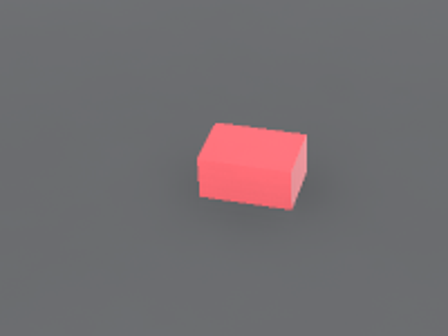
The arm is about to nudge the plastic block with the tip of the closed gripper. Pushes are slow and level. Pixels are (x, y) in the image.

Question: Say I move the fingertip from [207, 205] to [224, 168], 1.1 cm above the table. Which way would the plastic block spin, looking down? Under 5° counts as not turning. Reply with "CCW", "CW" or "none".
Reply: CW
